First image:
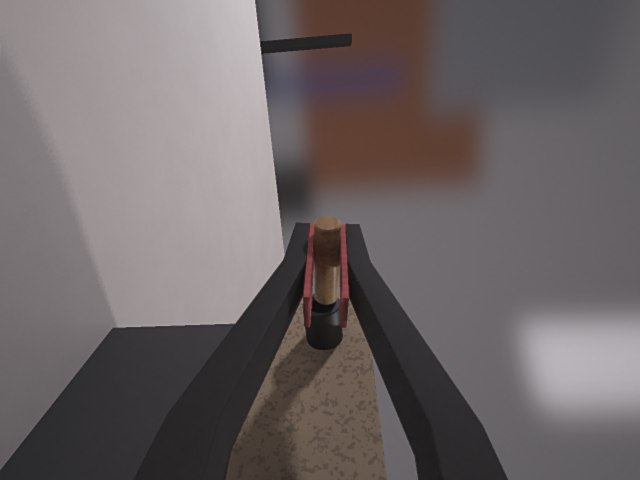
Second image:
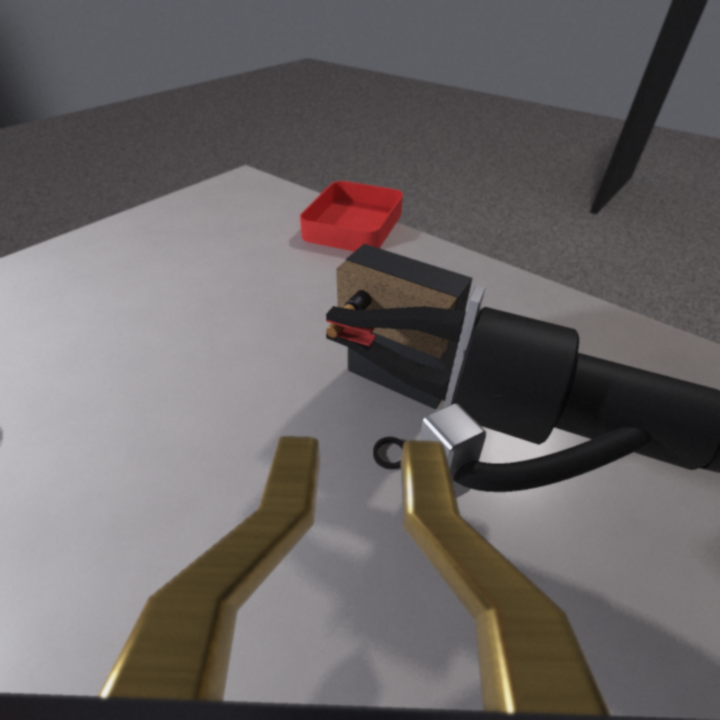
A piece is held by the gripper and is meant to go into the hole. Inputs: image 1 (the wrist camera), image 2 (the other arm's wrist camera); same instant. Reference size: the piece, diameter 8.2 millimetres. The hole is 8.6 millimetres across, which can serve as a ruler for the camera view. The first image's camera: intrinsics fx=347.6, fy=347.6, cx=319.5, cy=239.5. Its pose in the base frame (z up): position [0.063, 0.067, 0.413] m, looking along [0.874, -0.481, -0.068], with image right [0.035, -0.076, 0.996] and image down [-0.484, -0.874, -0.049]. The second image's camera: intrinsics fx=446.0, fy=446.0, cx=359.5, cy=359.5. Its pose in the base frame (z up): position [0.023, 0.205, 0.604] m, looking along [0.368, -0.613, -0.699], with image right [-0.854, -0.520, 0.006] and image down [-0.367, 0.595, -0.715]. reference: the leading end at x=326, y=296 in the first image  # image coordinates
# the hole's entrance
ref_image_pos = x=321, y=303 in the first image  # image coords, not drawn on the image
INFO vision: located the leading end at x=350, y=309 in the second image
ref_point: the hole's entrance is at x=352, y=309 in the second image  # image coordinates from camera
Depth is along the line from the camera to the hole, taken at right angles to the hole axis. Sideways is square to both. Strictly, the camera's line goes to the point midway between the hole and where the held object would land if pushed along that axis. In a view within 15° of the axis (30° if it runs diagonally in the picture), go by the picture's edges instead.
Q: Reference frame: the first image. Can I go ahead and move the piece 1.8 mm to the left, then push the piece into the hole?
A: Not yet. Tilt the piece's tail end 4.2° to the left and 8.7° further from the camera, pivoting on its leading end. Then make that move, and guide it straight in.
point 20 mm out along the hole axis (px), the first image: x=317, y=255
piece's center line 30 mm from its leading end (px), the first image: x=327, y=226
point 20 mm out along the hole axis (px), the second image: x=337, y=324
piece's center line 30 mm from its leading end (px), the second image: x=332, y=331
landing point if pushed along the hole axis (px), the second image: x=352, y=307
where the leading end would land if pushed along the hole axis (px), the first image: x=326, y=303

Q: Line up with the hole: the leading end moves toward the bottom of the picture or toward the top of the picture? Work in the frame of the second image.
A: down
